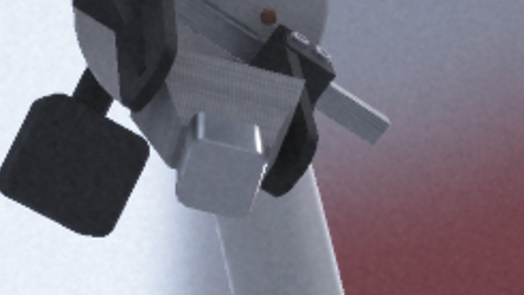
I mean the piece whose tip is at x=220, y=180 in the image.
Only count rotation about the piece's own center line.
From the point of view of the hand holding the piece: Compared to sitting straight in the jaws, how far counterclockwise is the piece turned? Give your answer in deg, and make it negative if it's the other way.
-19.0
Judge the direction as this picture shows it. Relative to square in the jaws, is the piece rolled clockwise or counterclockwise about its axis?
Counterclockwise
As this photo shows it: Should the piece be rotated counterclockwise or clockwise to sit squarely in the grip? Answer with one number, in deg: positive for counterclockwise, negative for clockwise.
-19.0
